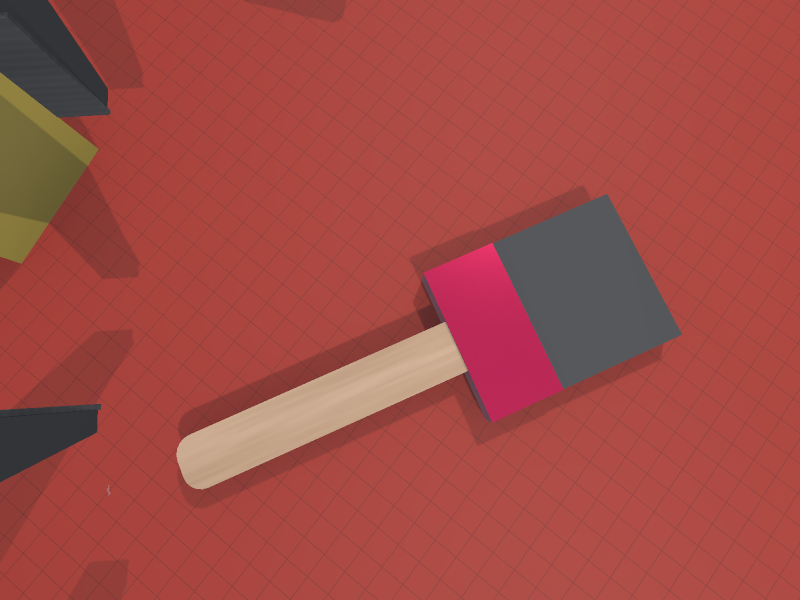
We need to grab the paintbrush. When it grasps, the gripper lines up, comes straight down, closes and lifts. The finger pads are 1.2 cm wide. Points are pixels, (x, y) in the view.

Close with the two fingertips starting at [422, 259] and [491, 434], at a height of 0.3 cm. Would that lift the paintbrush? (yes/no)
yes
